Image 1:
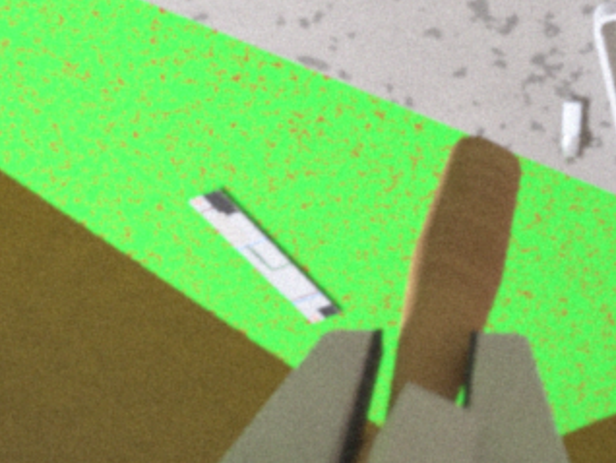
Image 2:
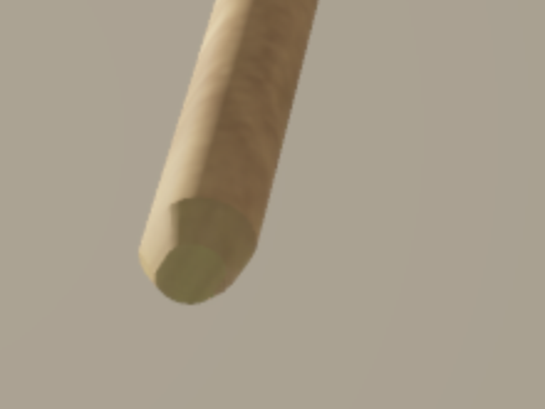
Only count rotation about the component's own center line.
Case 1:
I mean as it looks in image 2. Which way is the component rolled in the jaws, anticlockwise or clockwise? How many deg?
Anticlockwise, 26°
